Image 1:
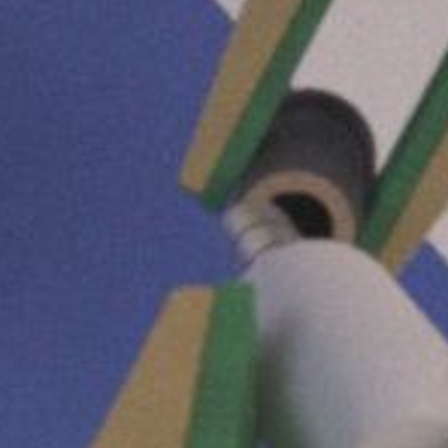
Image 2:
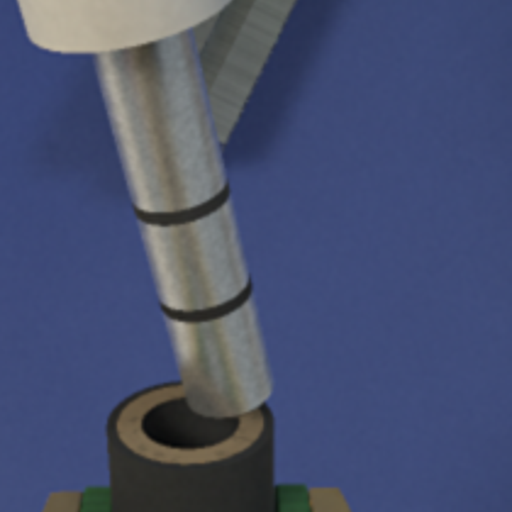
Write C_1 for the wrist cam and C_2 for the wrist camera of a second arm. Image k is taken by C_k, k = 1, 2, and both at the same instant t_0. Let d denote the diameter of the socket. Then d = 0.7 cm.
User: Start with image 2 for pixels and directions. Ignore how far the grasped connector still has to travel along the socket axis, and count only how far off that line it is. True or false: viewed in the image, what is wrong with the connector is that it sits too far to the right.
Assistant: True
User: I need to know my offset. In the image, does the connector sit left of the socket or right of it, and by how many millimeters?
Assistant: Right of it, 3 mm
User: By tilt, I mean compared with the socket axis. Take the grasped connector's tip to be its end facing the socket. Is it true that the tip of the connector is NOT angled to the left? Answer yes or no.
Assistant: yes
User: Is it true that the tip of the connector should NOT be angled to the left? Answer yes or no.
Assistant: no
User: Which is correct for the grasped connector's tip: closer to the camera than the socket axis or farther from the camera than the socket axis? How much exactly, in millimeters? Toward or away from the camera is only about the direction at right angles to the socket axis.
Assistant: Farther, 2 mm
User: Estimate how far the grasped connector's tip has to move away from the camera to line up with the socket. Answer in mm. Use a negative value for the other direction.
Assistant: -2
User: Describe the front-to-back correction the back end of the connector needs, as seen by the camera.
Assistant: Leaning away from the camera
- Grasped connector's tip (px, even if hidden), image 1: (253, 233)
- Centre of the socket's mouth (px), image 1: (294, 229)
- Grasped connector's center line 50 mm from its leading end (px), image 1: (372, 421)
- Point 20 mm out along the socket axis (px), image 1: (284, 285)
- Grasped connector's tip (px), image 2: (232, 400)
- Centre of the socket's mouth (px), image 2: (190, 422)
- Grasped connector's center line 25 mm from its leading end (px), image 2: (151, 81)
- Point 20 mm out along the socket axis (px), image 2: (180, 156)
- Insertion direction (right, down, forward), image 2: [0.02, 0.87, 0.49]
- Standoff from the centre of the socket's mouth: 1 mm
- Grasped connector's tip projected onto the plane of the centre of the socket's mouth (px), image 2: (232, 407)
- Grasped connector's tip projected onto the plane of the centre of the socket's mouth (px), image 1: (253, 232)
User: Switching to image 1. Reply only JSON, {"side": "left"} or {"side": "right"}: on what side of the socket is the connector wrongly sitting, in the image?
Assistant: {"side": "left"}
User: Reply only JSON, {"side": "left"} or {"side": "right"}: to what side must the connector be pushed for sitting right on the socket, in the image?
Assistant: {"side": "right"}
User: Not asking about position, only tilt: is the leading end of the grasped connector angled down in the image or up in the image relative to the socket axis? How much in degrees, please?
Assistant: Up, 0.8°
